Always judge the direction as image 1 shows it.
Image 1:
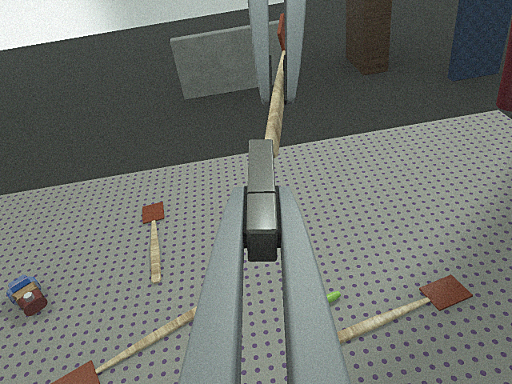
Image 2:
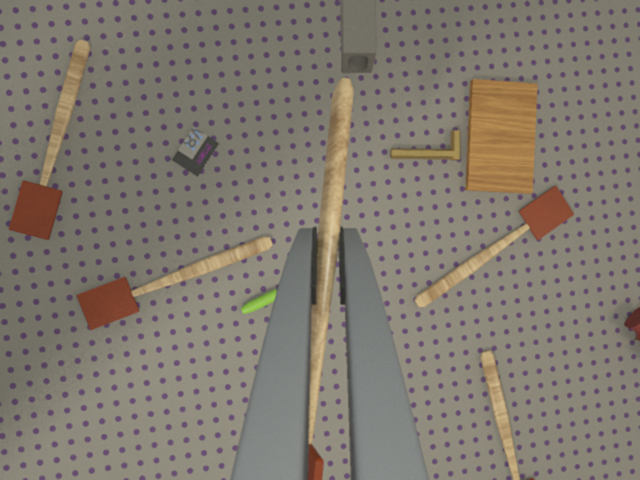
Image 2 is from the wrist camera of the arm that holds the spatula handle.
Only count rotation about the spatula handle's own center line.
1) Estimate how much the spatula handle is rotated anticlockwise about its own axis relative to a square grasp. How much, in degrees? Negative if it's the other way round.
17
